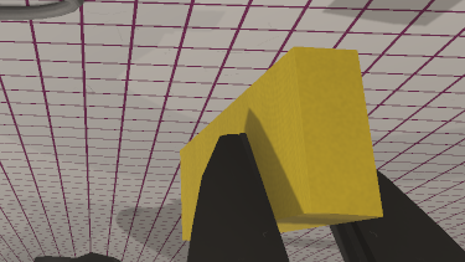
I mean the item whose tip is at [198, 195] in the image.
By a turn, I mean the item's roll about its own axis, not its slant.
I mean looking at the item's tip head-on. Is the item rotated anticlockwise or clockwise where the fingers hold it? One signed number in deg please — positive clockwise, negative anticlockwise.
-4
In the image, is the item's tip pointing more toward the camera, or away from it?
away
